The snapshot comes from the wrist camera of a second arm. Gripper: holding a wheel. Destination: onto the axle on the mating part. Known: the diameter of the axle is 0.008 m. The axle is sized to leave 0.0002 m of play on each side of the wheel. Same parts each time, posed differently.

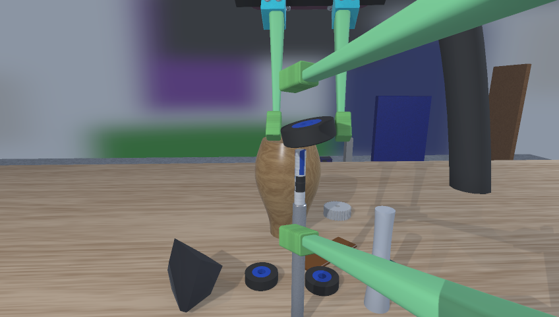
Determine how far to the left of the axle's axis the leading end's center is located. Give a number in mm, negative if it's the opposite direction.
-6.1
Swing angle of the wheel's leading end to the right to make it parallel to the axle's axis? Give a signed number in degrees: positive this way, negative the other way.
-13
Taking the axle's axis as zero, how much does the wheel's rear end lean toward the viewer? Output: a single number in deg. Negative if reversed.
4
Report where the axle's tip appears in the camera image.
(300, 149)
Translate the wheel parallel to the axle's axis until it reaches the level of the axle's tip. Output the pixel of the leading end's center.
(309, 157)

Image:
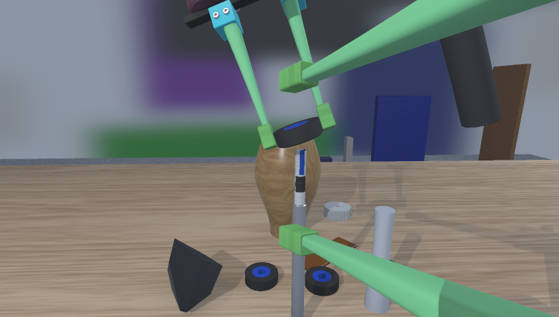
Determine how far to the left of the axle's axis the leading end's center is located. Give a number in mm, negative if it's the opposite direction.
0.3
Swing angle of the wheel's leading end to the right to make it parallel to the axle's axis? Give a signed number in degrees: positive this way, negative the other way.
-20
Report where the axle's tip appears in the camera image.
(300, 149)
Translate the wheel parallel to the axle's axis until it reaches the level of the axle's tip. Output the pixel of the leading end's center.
(300, 150)

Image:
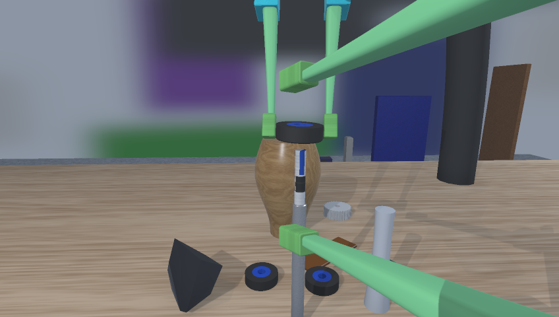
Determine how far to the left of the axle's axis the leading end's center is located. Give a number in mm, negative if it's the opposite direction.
1.3
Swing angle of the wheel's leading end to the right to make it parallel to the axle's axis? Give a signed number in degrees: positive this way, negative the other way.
2
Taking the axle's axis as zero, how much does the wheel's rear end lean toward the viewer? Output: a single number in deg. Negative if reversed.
1
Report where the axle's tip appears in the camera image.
(300, 149)
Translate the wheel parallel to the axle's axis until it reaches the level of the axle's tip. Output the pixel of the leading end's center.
(298, 149)

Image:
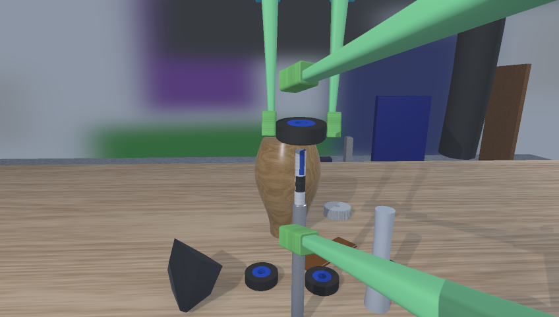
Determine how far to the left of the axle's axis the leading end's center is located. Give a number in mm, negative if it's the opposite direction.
0.1
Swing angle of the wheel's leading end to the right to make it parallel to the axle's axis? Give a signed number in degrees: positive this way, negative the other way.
1
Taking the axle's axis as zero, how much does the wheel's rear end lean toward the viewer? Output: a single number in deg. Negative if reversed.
8
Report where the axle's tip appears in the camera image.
(300, 149)
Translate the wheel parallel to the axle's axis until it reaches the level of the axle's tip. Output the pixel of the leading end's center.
(300, 152)

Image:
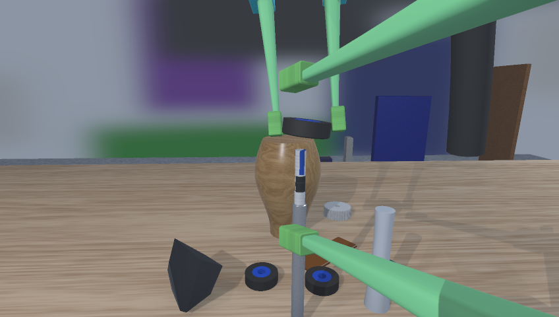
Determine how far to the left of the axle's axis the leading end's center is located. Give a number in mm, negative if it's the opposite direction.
-3.3
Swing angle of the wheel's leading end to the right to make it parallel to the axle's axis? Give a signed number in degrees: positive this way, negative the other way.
6
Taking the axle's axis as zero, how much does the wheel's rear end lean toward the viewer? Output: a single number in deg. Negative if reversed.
-3
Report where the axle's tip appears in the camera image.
(300, 149)
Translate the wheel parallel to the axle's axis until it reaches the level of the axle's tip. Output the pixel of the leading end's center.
(305, 150)

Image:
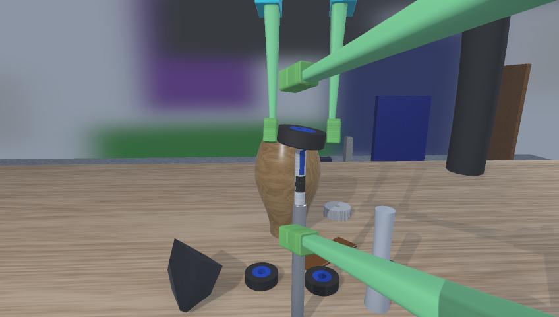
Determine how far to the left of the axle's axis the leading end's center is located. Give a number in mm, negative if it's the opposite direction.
0.5
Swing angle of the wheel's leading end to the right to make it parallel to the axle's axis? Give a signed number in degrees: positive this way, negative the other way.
9
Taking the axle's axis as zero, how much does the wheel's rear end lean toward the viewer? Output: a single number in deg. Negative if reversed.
1
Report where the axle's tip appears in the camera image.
(300, 149)
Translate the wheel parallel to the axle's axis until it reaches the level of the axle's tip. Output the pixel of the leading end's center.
(300, 150)

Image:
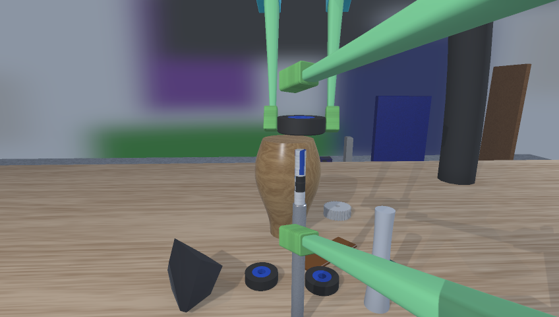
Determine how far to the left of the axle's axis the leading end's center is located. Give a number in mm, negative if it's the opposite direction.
0.0
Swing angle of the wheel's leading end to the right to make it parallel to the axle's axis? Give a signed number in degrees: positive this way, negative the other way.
0
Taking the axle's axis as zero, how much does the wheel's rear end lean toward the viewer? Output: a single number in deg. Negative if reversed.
0
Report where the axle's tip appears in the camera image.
(300, 149)
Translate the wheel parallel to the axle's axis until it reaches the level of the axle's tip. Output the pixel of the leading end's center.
(300, 149)
